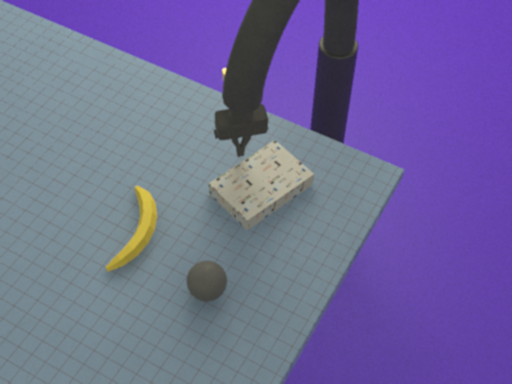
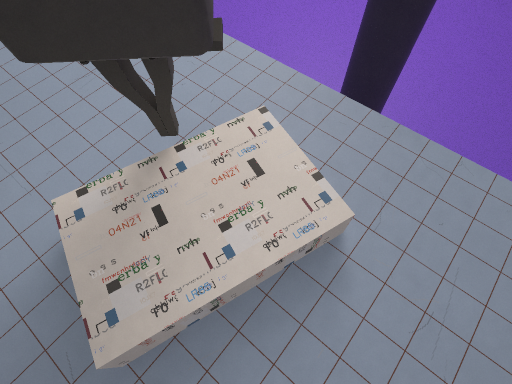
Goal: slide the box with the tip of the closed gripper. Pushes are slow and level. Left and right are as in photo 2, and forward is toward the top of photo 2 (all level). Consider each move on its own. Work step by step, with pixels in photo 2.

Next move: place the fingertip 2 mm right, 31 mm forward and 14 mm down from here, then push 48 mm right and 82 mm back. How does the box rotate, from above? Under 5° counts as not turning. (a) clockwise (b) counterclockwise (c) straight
Center of mass: [203, 217]
Path: [181, 113] to [232, 194]
Looking along the push, its line passes 26 mm left of the center of mass.
Pushing on the left turns it clockwise.
Answer: a

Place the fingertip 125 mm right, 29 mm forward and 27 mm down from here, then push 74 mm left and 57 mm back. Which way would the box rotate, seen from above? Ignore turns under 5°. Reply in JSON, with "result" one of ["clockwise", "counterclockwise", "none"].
Center of mass: [203, 217]
Path: [318, 123] to [235, 177]
Looking along the push, its line passes 20 mm right of the center of mass.
Pushing on the right turns it counterclockwise.
Answer: {"result": "counterclockwise"}

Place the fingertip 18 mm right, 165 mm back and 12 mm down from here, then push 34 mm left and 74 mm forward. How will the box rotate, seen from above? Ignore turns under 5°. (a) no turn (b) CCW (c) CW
Center of mass: [203, 217]
Path: [165, 375] to [132, 246]
Looking along the push, its line passes 51 mm left of the center of mass.
Pushing on the left turns it clockwise.
Answer: c

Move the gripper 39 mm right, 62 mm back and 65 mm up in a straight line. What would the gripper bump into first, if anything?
Path of the gripper's tip: [170, 130] to [194, 138]
Height above the table: 31 mm to 96 mm
Nothing is in the way.
Answer: Nothing

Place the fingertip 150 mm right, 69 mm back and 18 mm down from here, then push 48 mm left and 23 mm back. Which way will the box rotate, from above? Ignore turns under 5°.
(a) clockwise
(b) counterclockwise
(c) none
Center of mass: [203, 217]
Path: [369, 217] to [305, 248]
Looking along the push, its line passes 52 mm left of the center of mass.
Pushing on the left turns it clockwise.
Answer: a

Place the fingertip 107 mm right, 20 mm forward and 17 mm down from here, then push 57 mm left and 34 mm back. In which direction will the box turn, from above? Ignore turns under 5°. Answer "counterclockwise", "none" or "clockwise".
Center of mass: [203, 217]
Path: [301, 123] to [234, 156]
Looking along the push, its line passes 37 mm right of the center of mass.
Pushing on the right turns it counterclockwise.
Answer: counterclockwise

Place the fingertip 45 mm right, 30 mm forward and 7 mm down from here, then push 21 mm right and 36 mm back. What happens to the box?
Center of mass: [203, 217]
Path: [229, 108] to [254, 140]
Looking along the push, its line passes 63 mm left of the center of mass.
Pushing on the left turns it clockwise.
Answer: It slides, and turns clockwise by about 15° (seen from above).

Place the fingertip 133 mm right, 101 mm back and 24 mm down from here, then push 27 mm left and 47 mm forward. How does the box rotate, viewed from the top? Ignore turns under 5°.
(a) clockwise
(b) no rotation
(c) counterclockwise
Center of mass: [203, 217]
Path: [351, 265] to [305, 203]
Looking along the push, its line passes 73 mm right of the center of mass.
Pushing on the right turns it counterclockwise.
Answer: c
